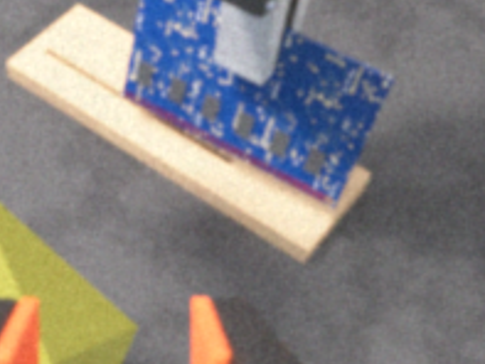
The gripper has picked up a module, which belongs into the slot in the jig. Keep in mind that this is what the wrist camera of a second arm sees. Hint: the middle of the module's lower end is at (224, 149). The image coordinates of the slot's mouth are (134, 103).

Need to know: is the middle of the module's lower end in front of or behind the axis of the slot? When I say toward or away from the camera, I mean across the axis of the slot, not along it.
In front
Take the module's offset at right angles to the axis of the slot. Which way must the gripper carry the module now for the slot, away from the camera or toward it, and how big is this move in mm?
Away from the camera, 27.1 mm.
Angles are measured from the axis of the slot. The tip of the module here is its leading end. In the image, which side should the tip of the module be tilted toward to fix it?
Right
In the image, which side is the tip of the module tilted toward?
Left
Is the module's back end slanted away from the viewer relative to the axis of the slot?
Yes
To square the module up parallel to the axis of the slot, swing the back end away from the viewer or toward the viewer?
Toward
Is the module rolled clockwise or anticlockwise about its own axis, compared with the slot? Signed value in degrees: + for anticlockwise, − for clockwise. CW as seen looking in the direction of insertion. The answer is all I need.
+4.1
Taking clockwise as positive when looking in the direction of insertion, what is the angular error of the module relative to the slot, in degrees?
-4.1°
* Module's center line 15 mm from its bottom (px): (234, 117)
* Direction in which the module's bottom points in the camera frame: [-0.17, 0.69, 0.70]
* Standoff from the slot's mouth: 10.0 mm
